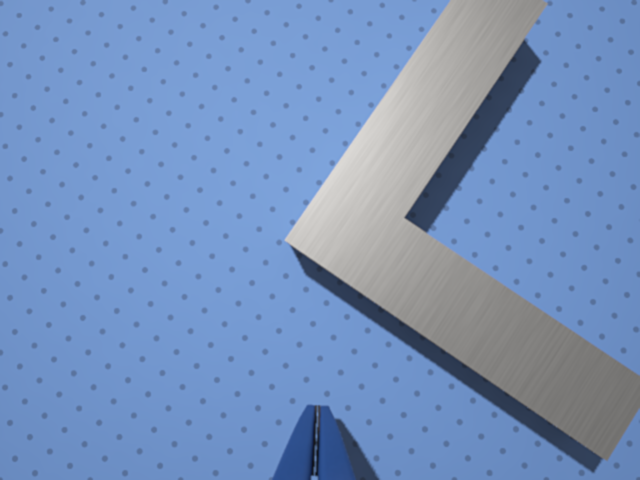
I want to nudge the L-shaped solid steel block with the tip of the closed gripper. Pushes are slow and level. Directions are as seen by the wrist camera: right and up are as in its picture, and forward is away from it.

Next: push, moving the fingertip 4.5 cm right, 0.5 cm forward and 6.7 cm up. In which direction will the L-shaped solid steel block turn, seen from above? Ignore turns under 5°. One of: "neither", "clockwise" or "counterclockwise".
neither

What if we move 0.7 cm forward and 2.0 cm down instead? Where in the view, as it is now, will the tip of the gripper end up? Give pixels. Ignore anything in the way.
[317, 469]
